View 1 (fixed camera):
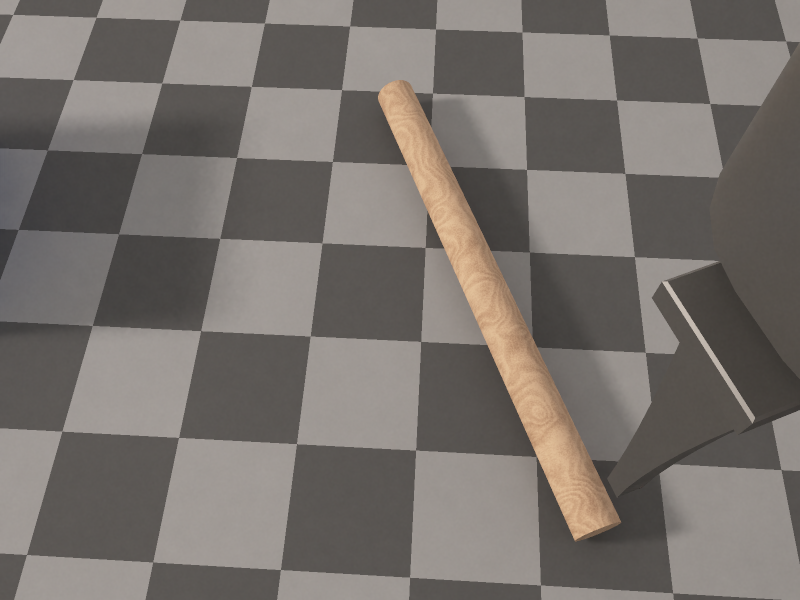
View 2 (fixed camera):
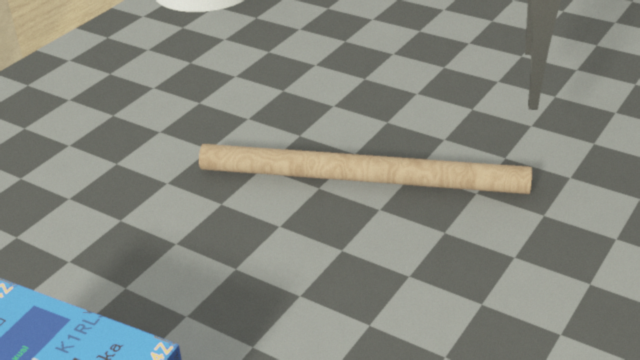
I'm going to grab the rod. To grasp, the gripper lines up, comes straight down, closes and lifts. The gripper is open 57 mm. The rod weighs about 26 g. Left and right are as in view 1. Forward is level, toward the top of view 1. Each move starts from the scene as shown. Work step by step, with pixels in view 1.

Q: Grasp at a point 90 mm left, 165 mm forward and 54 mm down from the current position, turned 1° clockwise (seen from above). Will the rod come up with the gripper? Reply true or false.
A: Open fingertips: (338, 134) and (458, 101)
Their height above the table: 8 mm
Way in: clear.
The fingers overlap it by 8 mm from their tips.
Width at the pads: 15 mm
Once gripped, the pads press on it about 5° from head-on.
Weight: about 26 g
Center of mass: (480, 277), 88 mm horizontally from the middle of where it's gripped
The pads can hold that.
Answer: true

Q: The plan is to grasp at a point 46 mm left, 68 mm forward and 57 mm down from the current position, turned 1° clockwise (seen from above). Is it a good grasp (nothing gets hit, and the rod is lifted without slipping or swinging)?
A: Open fingertips: (443, 337) and (579, 292)
Their height above the table: 5 mm
Way in: clear.
The fingers overlap it by 11 mm from their tips.
Width at the pads: 15 mm
Once gripped, the pads press on it head-on.
Weight: about 26 g
Center of mass: (480, 277), 18 mm horizontally from the middle of where it's gripped
The pads can hold that.
Answer: Yes.

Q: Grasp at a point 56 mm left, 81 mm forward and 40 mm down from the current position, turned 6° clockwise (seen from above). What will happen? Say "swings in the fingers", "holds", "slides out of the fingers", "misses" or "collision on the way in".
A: Open fingertips: (415, 279) and (560, 246)
Their height above the table: 22 mm
Way in: clear.
Between the pads: nothing. They close 5 mm short of it.
Answer: misses

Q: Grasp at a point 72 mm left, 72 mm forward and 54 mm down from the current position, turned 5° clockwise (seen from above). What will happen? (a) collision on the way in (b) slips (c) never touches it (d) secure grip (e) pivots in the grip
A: Open fingertips: (373, 320) and (515, 284)
Their height above the table: 8 mm
Way in: clear.
The fingers overlap it by 8 mm from their tips.
Width at the pads: 16 mm
Once gripped, the pads press on it head-on.
Weight: about 26 g
Center of mass: (480, 277), 7 mm horizontally from the middle of where it's gripped
The pads can hold that.
Answer: d

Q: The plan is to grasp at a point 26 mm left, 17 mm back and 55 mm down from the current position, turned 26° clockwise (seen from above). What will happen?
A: Open fingertips: (508, 533) and (684, 549)
Their height above the table: 7 mm
Way in: clear.
The fingers overlap it by 9 mm from their tips.
They only catch its edge, so the first finger pushes it aside.
Answer: A finger catches its edge, and pushes it aside.
